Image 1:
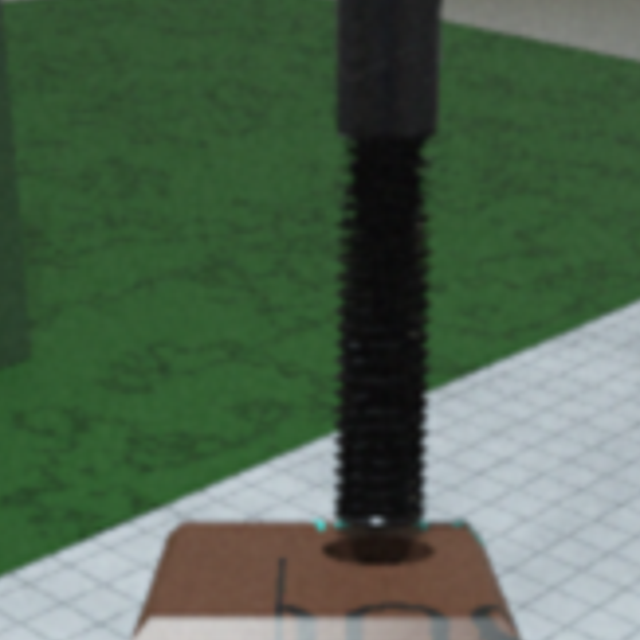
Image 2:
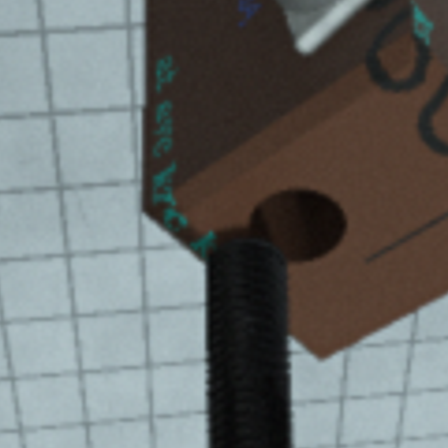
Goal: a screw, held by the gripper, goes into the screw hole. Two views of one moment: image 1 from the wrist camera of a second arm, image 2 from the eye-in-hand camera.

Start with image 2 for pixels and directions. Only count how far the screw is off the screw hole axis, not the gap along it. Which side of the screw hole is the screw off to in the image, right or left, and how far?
Left, 5 mm
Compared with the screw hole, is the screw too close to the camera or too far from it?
Too far
